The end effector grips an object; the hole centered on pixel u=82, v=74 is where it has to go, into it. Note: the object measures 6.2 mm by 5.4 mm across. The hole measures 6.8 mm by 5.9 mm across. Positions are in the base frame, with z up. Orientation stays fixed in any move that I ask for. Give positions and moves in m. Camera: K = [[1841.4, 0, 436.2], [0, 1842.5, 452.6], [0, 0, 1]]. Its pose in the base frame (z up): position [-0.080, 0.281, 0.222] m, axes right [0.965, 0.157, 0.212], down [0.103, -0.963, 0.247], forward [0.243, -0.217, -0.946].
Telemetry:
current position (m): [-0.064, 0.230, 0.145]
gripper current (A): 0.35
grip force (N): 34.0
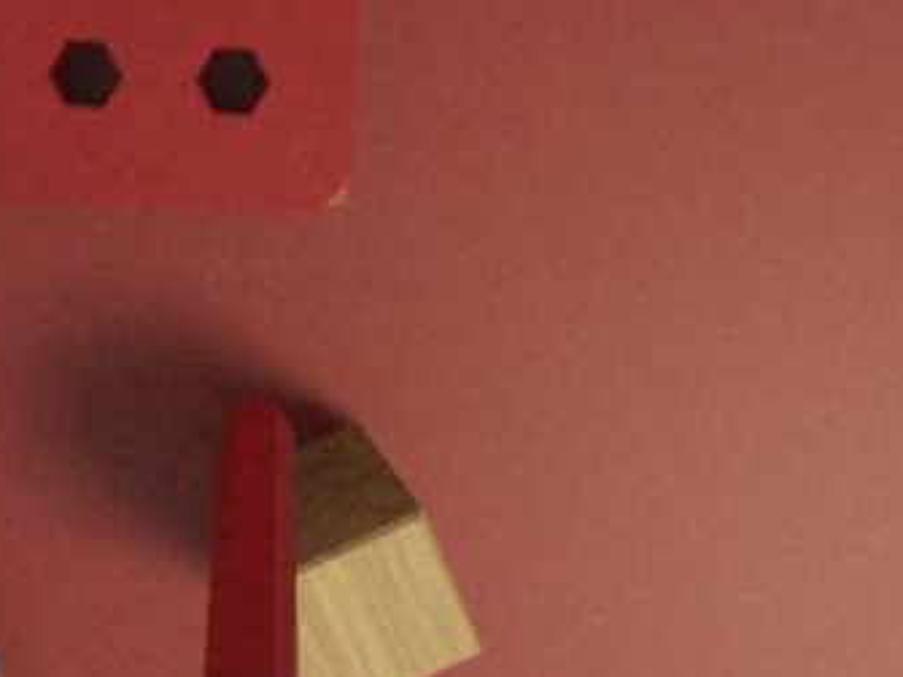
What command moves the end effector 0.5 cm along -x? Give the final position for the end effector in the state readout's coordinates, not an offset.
[-0.069, 0.230, 0.145]

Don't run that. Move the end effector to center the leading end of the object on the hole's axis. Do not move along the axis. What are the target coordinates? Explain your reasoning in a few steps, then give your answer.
Now at [-0.064, 0.230, 0.145]
Move by [-0.020, 0.024, -0.002]
x: -0.064 - 0.020 = -0.084
y: 0.230 + 0.024 = 0.254
z: 0.145 - 0.002 = 0.143
Final answer: [-0.084, 0.254, 0.143]
